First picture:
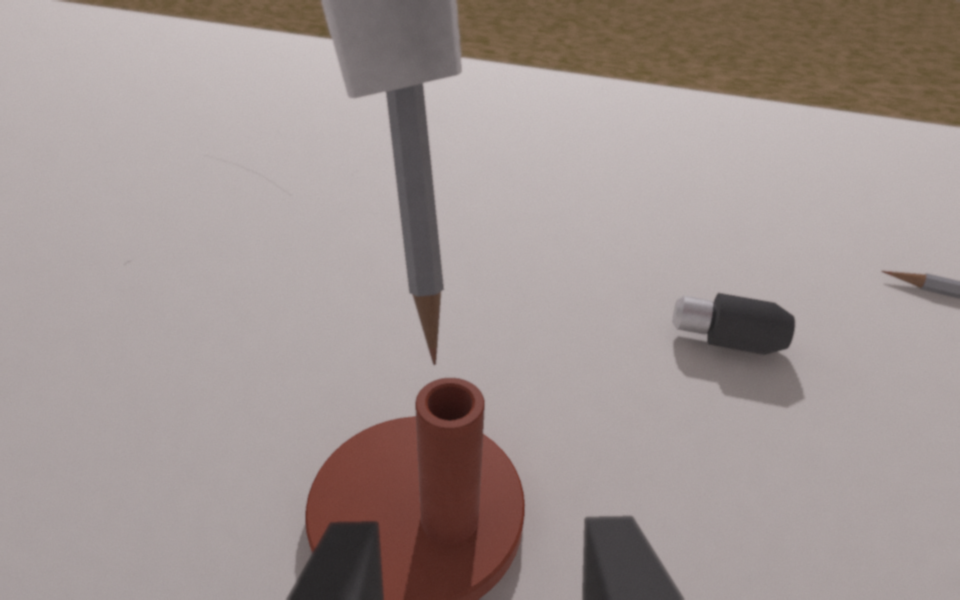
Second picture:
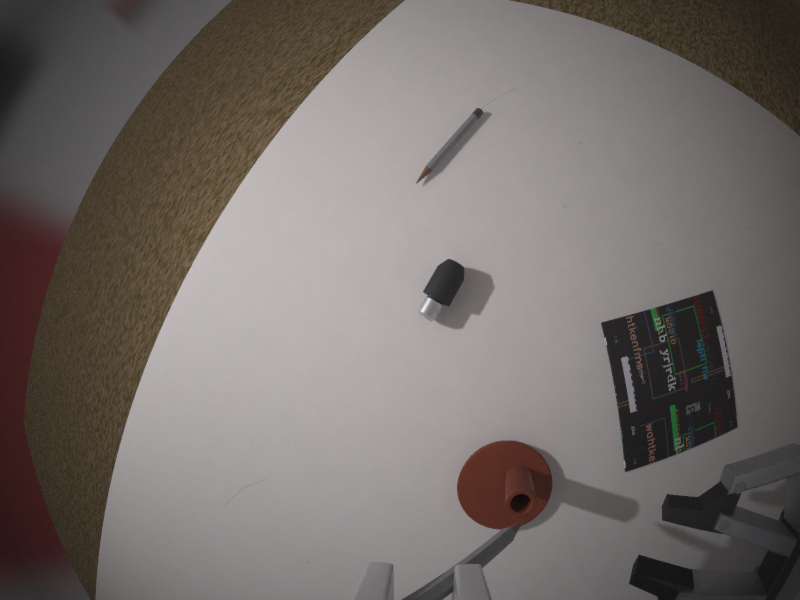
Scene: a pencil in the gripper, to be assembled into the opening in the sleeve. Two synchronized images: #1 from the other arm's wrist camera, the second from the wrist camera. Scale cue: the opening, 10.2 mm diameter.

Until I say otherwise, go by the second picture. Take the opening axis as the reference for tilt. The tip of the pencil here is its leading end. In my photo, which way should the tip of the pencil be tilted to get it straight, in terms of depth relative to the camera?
Toward the camera

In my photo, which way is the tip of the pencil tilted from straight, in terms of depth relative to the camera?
Away from the camera

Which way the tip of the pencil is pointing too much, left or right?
It points too much to the right.

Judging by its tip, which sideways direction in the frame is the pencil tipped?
Right

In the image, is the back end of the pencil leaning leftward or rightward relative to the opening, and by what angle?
Leftward, 24°

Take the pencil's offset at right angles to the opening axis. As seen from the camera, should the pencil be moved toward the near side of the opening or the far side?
near

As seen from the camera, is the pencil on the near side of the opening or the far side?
far
